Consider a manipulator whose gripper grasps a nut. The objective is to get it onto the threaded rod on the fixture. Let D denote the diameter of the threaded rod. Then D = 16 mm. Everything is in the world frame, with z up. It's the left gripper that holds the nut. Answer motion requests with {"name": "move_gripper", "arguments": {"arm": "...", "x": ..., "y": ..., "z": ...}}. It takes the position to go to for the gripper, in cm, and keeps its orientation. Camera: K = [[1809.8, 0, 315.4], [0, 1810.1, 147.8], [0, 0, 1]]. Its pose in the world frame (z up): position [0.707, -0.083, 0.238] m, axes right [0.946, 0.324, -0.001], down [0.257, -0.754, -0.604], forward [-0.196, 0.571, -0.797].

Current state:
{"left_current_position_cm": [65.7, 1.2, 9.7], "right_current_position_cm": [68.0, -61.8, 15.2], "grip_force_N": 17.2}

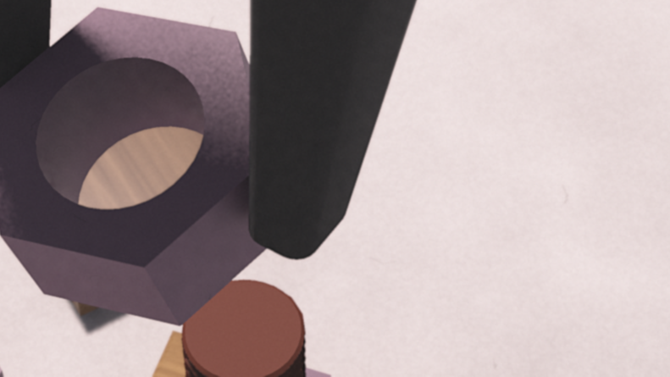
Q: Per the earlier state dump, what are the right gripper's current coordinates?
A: [68.0, -61.8, 15.2]
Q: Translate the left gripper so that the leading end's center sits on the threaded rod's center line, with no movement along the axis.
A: {"name": "move_gripper", "arguments": {"arm": "left", "x": 66.0, "y": 2.6, "z": 9.7}}
